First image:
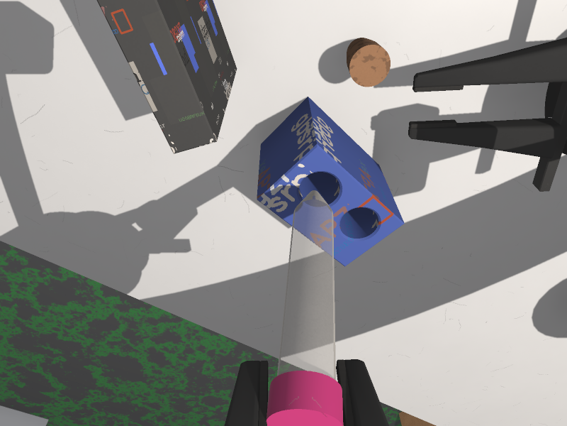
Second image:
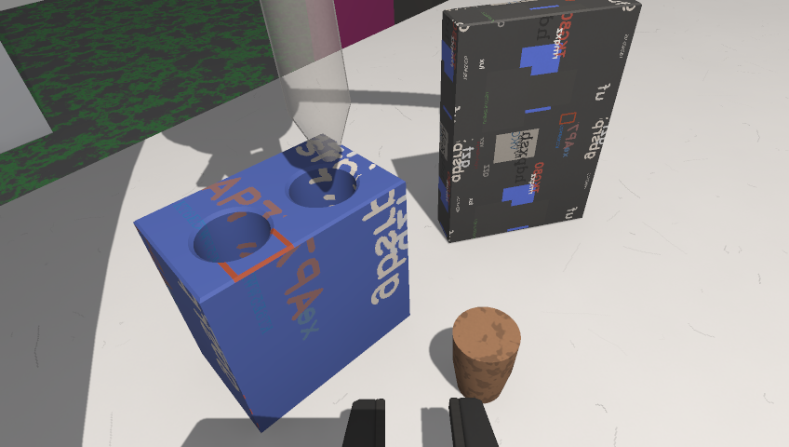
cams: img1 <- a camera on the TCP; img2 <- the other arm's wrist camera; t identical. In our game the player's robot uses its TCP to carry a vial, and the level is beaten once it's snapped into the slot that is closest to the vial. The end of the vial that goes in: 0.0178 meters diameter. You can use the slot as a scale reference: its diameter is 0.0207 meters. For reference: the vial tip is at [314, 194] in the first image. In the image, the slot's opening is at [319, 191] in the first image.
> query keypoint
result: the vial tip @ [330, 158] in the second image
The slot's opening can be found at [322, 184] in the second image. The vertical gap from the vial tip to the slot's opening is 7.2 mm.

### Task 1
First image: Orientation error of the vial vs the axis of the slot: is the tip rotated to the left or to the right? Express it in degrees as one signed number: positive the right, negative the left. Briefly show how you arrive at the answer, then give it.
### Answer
Tip at [314, 194]
50 mm back along its center line: [310, 272]
If it were straight, that would be at [324, 265]
The difference has a component of 14.5 px to the left
At about 2.62 px/mm, that's 14.5 / 2.62 = 5.5 mm
Its back end leans asin(5.5 / 50) = 6° that way, so its tip points to the right
Answer: 6
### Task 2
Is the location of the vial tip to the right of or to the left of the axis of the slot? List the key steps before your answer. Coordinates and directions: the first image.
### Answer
Tip at [314, 194], slot at [319, 191]
Gap along the axis ≈ 7.2 mm
Pushed straight in, it lands at [313, 186]
Its miss has a component of 5.6 px to the left
Scale that way ≈ 2.02 px/mm
Offset = 5.6 / 2.02 = 2.8 mm
Answer: Left
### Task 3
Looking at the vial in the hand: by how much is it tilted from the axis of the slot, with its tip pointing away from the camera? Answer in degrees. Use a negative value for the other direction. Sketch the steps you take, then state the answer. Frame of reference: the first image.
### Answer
Tip at [314, 194]
50 mm back along its center line: [310, 272]
If it were straight, that would be at [324, 265]
The difference has a component of 5.5 px further from the camera
At about 1.93 px/mm, that's 5.5 / 1.93 = 2.8 mm
Its back end leans asin(2.8 / 50) = 3° that way, so its tip points nearer to the camera
Answer: -3
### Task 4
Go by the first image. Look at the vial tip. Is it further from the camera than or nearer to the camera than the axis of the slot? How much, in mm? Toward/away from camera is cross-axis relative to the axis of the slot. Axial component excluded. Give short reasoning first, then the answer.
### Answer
The first image: tip at [314, 194], slot at [319, 191]
The second image: tip at [330, 158], slot at [322, 184]
Let g be the gap along the axis, d the offset away from the first image's camera, and s the offset to the right in the first image
s ≈ -2.8 mm
In the first image it looks 1.0 mm out along the axis: 0.54 g + 0.84 d + 0.01 s = 1.0
In the second image it looks 7.3 mm out along the axis: 0.82 g + 0.05 d - 0.57 s = 7.3
Solving: g = 7.2 mm, d = -3.4 mm
Answer: Nearer, 3.4 mm
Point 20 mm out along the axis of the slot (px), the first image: [323, 214]
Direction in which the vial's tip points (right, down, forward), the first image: [0.08, -0.64, 0.77]
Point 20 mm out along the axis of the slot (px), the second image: [312, 125]
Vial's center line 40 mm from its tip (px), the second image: [300, 15]
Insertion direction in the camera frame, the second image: [0.04, 0.76, 0.65]
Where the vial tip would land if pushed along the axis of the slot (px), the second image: [333, 177]
